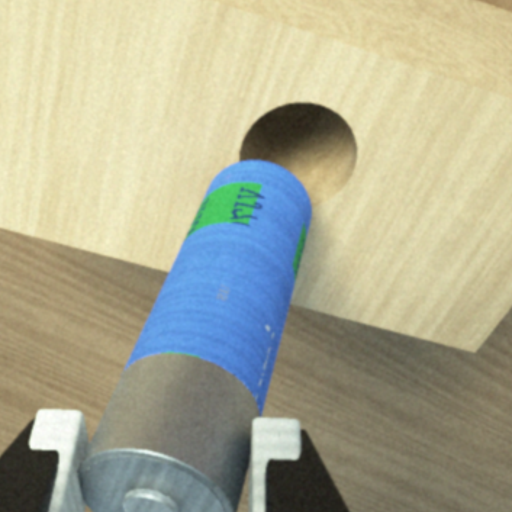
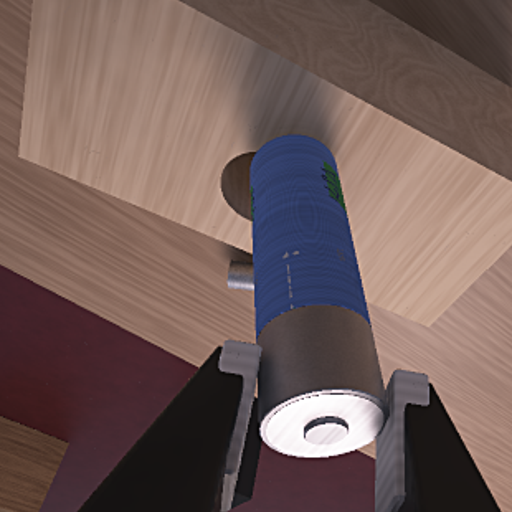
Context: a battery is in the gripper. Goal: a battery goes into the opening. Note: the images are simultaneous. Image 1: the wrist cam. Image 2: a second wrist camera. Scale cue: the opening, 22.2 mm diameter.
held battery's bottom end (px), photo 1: (258, 208)
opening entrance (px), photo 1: (297, 159)
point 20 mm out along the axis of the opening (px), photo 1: (303, 217)
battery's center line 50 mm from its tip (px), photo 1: (193, 391)
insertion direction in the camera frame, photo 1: [0.05, -0.69, 0.72]
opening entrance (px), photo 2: (263, 190)
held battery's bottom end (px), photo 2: (293, 172)
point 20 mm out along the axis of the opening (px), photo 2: (249, 240)
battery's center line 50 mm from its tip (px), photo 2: (313, 331)
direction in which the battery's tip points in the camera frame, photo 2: [-0.14, -0.75, 0.65]
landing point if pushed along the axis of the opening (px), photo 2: (295, 165)
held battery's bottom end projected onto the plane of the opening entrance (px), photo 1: (258, 200)

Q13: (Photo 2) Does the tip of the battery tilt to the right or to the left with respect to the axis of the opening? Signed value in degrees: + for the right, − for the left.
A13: -11

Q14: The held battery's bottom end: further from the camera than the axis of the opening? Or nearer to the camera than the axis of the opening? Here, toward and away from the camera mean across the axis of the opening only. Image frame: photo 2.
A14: nearer

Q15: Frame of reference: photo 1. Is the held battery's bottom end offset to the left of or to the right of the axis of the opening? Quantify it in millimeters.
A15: left, 8 mm

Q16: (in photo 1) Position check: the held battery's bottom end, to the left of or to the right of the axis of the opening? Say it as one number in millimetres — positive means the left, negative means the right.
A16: 8

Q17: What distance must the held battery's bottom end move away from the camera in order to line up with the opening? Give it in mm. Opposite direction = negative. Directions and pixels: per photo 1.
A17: -8

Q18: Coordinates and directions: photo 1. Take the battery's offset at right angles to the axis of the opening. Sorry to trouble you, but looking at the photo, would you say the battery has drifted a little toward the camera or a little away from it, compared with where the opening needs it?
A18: away
